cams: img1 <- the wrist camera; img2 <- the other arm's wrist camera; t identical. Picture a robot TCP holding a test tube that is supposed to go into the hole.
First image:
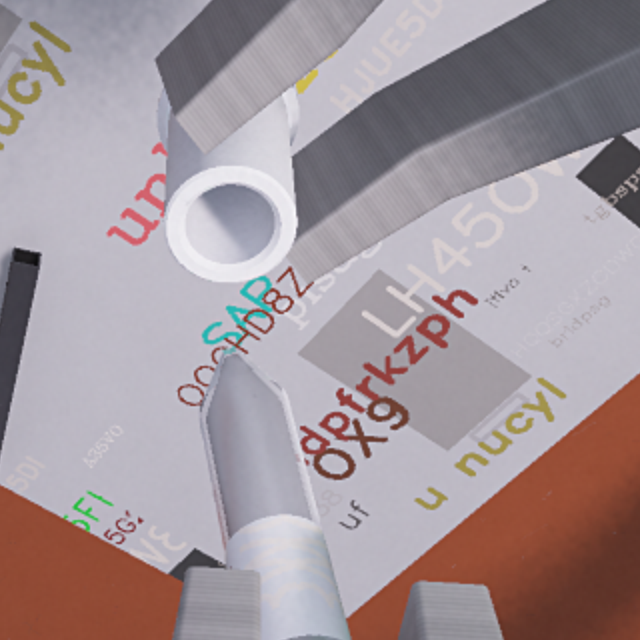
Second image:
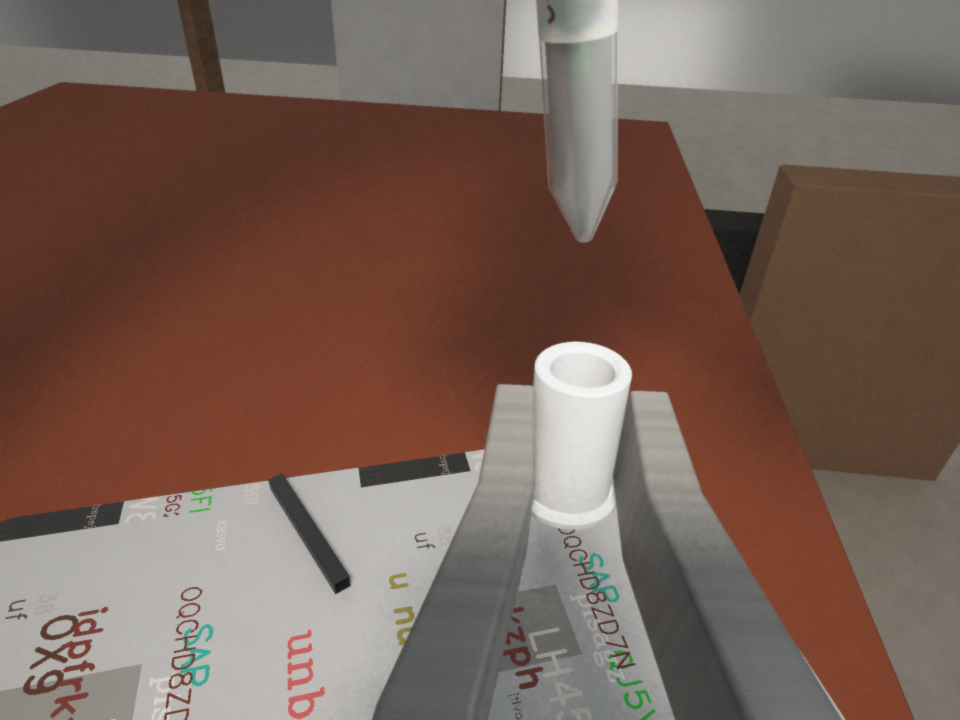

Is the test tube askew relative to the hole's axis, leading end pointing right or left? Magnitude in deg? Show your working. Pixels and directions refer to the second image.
Leading end at (584, 238)
30 mm back along its center line: (577, 7)
If it were straight, that would be at (612, 3)
The difference has a component of 34.6 px left
At about 8.53 px/mm, that's 34.6 / 8.53 = 4.1 mm
Its rear end leans asin(4.1 / 30) = 8° that way, so its leading end points right
=> 8 deg right
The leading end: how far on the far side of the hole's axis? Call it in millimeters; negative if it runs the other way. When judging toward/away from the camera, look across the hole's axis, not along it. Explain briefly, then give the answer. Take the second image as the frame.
The second image: leading end at (584, 238), hole at (583, 366)
The first image: leading end at (231, 356), hole at (229, 228)
Let g be the gap along the axis, d the offset away from the second image's camera, and s the offset to the right in the second image
s ≈ -2.3 mm
In the second image it looks 18.3 mm out along the axis: 0.84 g + 0.55 d + 0.01 s = 18.3
In the first image it looks -0.1 mm across the axis (right is positive): -0.9 d - 0.44 s = -0.1
Solving: g = 21.0 mm, d = 1.2 mm
=> 1.2
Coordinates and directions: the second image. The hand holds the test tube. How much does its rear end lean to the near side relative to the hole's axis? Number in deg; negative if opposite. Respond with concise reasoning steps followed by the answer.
If it were straight, the test tube would be seen about 67° from end-on
It's seen about 63° from end-on
Its rear end leans 67 - 63 = 4° to the near side, so its leading end points to the far side
=> 4
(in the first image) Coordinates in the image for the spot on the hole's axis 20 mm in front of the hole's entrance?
(231, 329)
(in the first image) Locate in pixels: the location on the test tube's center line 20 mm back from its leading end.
(262, 493)
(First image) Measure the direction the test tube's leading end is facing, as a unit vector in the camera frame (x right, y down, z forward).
[-0.09, -0.76, 0.64]
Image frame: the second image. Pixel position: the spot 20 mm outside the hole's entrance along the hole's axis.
(599, 250)
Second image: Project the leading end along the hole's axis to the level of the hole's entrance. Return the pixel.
(569, 360)
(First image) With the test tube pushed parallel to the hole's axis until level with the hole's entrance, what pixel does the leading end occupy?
(229, 248)
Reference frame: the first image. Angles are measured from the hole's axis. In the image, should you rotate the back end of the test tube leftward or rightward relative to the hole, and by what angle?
Leftward, 8°
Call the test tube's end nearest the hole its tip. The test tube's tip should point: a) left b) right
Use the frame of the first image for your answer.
b
